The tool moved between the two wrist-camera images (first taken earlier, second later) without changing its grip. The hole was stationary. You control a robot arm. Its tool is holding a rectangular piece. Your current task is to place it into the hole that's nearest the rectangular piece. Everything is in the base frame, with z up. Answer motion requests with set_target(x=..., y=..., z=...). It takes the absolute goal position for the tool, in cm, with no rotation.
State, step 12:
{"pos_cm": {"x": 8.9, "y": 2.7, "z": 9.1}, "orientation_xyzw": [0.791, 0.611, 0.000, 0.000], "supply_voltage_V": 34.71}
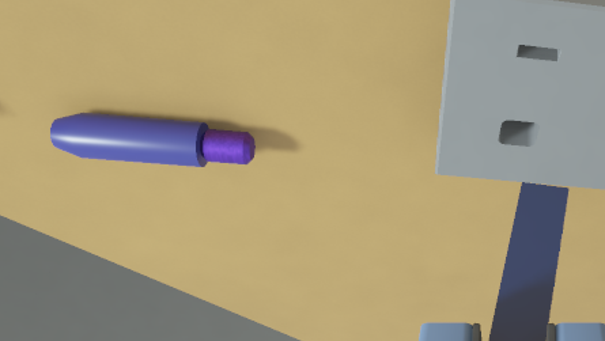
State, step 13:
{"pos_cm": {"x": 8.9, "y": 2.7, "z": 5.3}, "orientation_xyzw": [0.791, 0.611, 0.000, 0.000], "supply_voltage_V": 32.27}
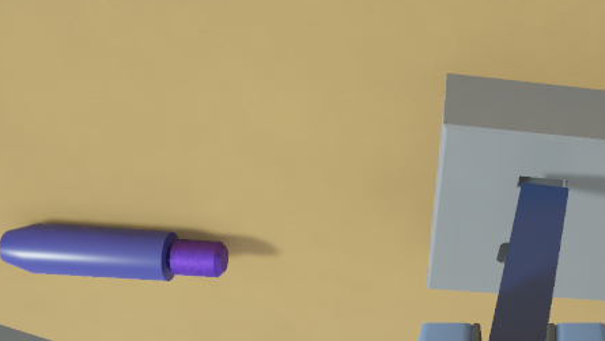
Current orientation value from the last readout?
[0.791, 0.611, 0.000, 0.000]
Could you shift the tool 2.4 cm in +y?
set_target(x=8.9, y=5.1, z=5.3)
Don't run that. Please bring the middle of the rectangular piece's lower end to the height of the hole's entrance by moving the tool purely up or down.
set_target(x=8.9, y=2.7, z=4.9)
